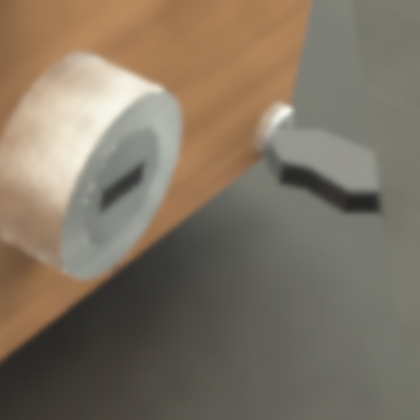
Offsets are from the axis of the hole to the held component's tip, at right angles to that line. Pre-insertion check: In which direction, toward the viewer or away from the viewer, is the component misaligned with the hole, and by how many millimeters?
Toward the viewer, 8.2 mm

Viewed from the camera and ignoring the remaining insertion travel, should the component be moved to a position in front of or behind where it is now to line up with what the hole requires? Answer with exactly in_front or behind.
behind

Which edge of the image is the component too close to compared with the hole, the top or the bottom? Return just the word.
top

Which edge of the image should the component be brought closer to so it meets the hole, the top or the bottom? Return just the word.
bottom
